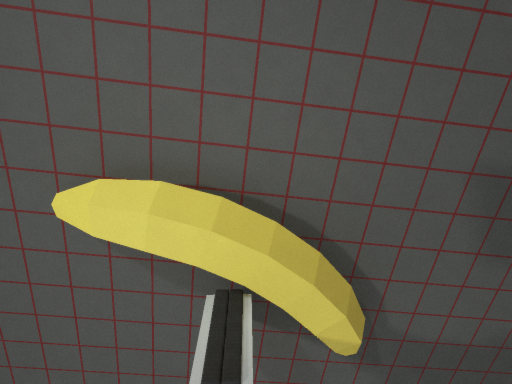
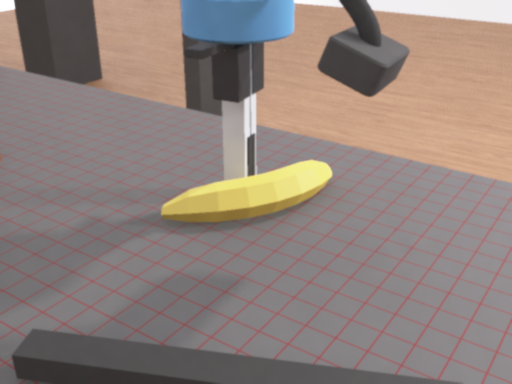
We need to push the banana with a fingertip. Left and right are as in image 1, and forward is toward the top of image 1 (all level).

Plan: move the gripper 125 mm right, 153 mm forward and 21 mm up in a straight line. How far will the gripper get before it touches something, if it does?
About 3 mm
